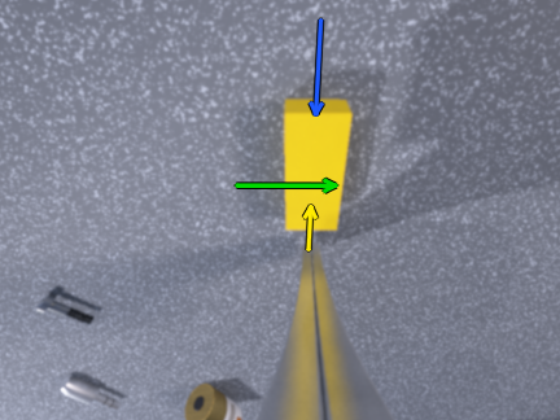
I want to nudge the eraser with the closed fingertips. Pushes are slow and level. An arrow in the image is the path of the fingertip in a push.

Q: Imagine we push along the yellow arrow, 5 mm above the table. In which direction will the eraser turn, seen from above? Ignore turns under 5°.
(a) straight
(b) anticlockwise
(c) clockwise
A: a
